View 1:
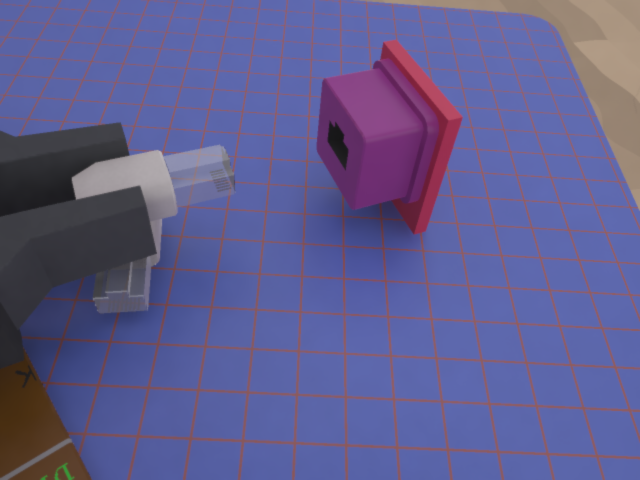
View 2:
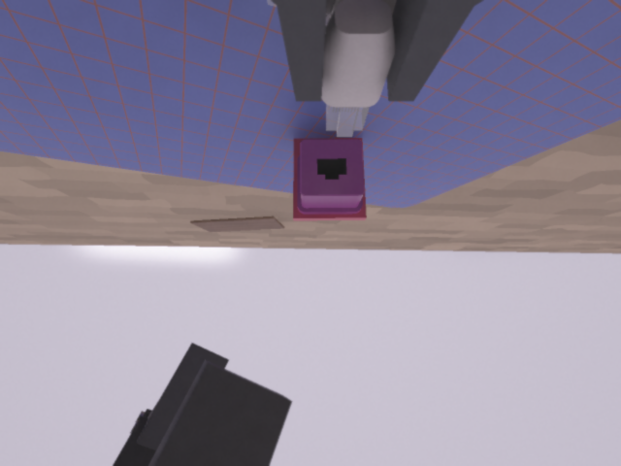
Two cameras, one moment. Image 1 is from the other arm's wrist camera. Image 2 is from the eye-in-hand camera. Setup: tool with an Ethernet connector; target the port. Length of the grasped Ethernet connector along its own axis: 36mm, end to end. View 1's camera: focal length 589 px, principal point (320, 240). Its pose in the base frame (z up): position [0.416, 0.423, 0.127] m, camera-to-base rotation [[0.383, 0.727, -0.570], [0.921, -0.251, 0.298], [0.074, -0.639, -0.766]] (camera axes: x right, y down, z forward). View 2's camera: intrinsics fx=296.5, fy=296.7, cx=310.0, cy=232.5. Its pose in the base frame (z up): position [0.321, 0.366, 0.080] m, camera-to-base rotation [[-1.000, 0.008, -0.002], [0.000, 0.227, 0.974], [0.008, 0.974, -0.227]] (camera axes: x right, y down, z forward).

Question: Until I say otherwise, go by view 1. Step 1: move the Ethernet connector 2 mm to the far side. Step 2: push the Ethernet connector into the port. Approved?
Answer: No. That move goes the wrong way. Move the Ethernet connector 2 mm to the near side. Then guide it straight in.
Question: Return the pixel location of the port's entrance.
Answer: (337, 145)
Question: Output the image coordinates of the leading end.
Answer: (228, 168)
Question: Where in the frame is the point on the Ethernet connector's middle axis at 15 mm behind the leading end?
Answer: (169, 182)
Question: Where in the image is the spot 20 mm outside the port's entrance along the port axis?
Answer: (265, 161)
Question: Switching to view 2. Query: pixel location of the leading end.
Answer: (343, 121)
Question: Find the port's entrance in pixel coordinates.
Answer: (331, 166)
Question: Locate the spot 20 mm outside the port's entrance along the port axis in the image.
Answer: (335, 141)
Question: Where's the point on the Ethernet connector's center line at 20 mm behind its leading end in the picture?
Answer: (352, 75)
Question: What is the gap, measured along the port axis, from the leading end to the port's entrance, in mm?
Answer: 29
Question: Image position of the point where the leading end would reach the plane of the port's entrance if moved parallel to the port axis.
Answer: (336, 163)
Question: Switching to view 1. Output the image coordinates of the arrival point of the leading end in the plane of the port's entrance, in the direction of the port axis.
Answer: (334, 145)
